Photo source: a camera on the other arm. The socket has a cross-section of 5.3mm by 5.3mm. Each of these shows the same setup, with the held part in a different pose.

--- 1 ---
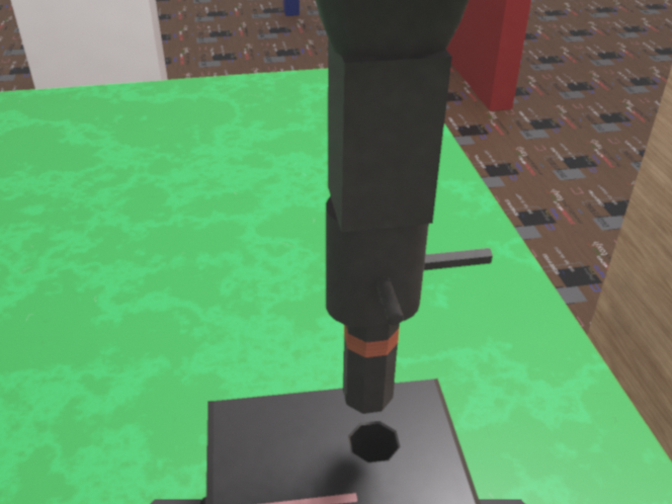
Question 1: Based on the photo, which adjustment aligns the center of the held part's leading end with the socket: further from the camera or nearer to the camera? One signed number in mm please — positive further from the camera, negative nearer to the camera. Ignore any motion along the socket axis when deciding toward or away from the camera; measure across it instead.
0.8

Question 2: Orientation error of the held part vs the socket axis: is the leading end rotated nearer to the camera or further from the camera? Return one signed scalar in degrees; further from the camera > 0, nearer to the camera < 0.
1
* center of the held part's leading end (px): [367, 395]

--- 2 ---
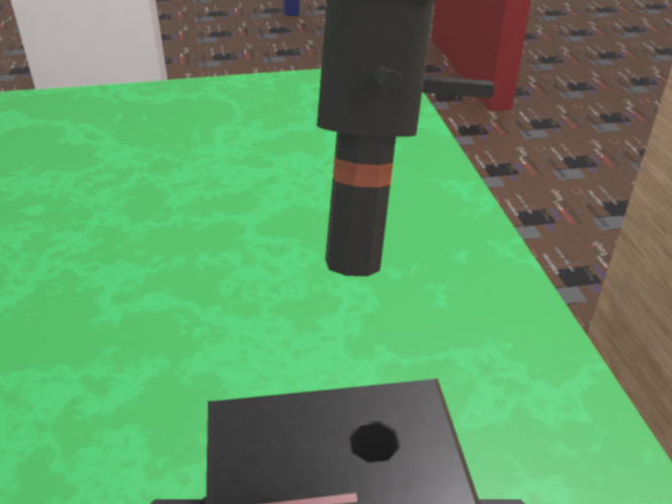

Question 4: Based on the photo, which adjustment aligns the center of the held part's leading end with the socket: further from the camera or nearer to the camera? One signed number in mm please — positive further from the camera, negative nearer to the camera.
-0.9

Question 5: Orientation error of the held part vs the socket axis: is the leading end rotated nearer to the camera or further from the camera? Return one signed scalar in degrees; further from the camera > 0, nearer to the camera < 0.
-18
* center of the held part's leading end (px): [352, 267]

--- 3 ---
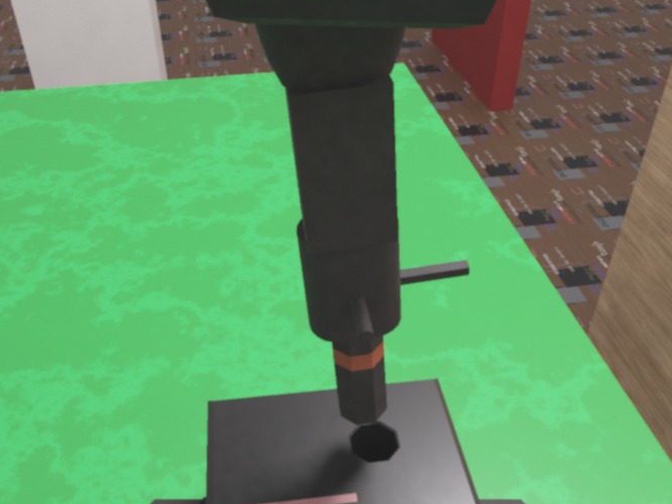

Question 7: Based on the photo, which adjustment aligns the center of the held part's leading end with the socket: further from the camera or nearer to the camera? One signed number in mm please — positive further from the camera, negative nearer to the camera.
0.4

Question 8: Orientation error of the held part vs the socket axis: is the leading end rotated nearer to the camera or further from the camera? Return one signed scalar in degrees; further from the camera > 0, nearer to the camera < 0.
1
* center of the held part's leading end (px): [362, 406]

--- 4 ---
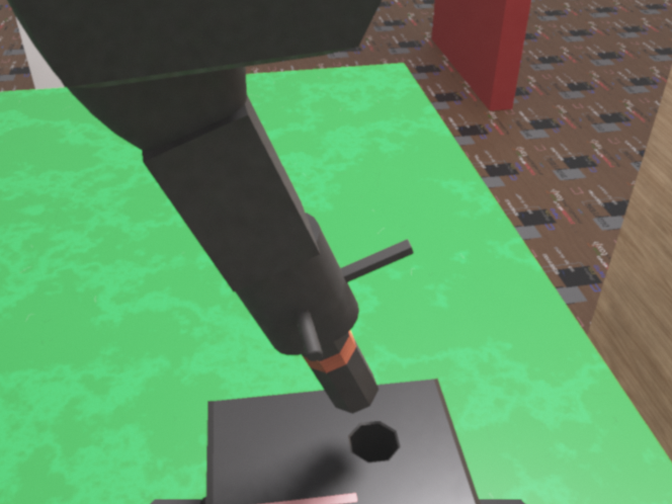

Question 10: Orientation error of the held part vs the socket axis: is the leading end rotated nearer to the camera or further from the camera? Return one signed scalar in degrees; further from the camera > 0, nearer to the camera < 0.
12
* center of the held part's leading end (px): [355, 391]

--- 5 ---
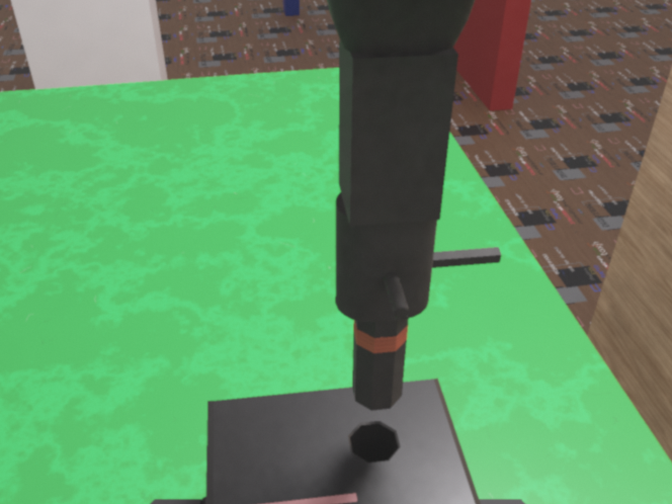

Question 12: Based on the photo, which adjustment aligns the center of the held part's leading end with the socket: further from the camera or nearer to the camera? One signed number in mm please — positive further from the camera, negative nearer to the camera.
0.0

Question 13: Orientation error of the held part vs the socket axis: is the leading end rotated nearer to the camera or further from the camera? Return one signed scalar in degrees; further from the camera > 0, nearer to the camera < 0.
0
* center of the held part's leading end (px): [376, 392]

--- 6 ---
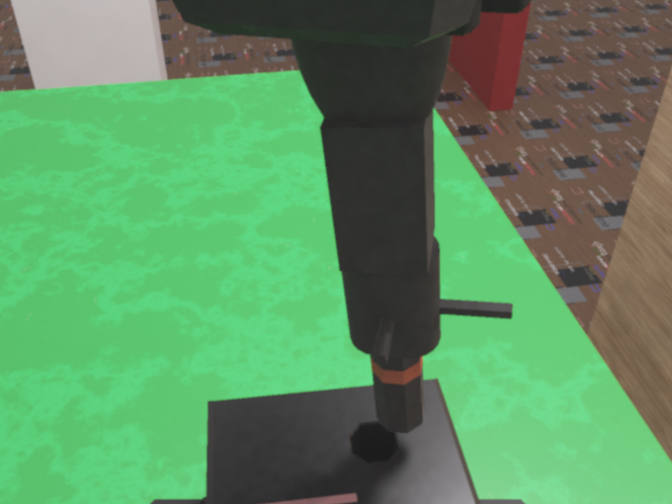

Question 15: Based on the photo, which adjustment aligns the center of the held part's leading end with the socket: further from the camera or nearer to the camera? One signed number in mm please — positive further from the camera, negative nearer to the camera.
-0.6

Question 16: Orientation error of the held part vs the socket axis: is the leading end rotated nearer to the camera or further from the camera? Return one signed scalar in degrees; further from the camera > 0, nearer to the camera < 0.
4
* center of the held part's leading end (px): [400, 414]

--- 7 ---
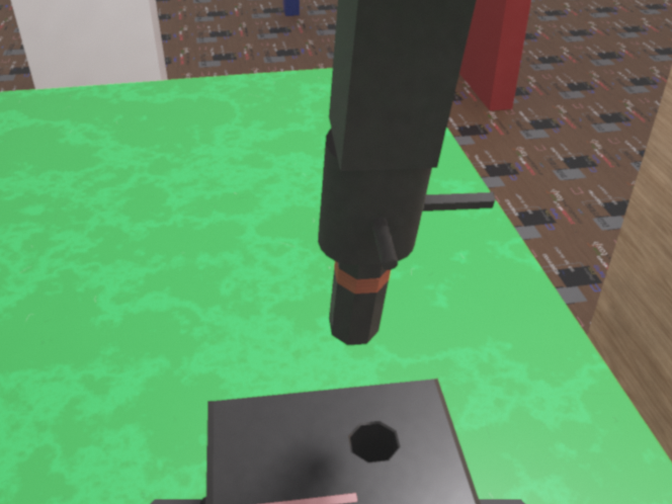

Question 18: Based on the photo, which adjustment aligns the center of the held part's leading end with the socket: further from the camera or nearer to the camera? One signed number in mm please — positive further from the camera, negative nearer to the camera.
-2.9

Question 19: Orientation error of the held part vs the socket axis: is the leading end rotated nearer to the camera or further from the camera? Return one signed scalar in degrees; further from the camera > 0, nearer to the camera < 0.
10
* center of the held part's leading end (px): [353, 326]

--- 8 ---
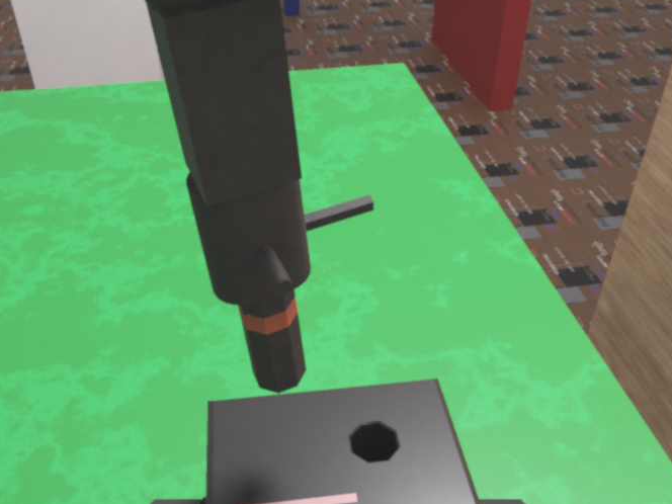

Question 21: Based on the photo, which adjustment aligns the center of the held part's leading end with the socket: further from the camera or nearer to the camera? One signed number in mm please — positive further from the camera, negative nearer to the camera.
1.6

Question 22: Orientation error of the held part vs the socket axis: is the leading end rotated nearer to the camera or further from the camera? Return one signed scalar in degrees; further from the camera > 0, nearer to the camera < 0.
3
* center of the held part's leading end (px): [280, 373]
